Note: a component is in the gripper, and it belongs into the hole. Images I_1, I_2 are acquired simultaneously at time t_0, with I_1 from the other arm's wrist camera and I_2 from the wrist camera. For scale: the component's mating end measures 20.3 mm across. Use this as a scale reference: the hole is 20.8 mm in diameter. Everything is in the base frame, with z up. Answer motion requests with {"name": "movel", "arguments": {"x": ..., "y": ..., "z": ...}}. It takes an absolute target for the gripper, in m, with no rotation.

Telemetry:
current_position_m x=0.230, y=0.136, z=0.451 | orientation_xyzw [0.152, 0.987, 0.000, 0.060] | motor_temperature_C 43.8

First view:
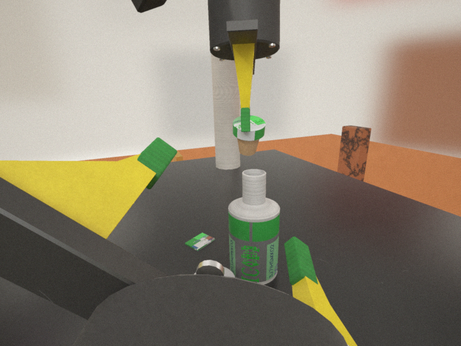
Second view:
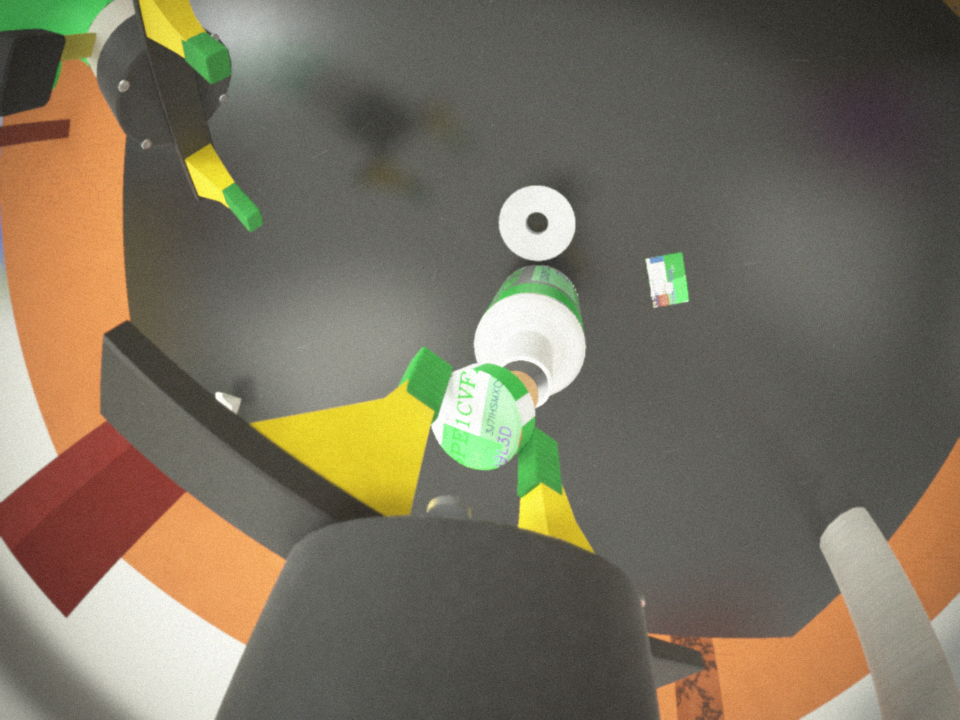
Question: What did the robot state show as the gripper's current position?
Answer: x=0.230, y=0.136, z=0.451
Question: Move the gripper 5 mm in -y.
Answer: {"name": "movel", "arguments": {"x": 0.230, "y": 0.131, "z": 0.451}}
